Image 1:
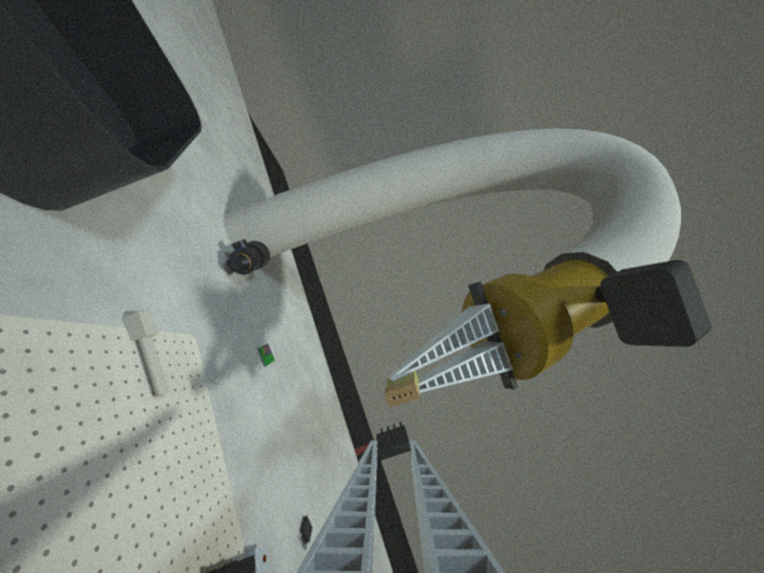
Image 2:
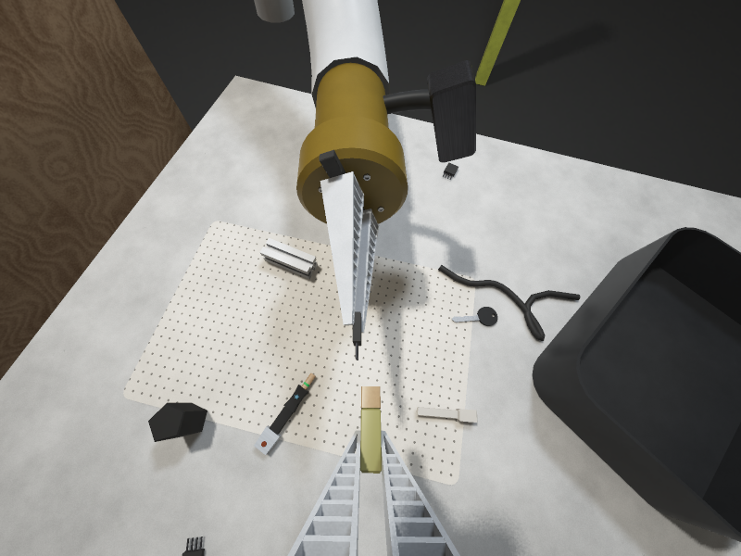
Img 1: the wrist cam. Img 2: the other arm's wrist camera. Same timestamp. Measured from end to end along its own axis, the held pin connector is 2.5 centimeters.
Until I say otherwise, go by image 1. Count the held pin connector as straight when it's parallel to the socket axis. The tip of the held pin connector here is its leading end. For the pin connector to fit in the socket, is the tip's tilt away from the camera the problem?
Yes
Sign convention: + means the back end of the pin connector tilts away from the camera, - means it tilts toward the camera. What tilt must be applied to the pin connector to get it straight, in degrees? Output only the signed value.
+3
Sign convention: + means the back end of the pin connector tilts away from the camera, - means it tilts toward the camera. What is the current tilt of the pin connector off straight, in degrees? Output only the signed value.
-3
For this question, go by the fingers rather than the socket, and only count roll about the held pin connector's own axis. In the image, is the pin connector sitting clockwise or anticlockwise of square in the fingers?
anticlockwise
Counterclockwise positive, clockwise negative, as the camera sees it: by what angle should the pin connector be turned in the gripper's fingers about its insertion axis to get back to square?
-17°
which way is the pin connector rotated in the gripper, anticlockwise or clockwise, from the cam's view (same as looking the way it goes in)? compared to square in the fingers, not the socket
anticlockwise
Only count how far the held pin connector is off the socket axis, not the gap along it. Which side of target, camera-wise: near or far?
Far.
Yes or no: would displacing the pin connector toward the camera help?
Yes
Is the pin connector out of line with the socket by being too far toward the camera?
No
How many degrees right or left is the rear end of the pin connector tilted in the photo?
7° right.
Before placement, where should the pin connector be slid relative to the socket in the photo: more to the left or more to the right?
It should be slid more to the right.
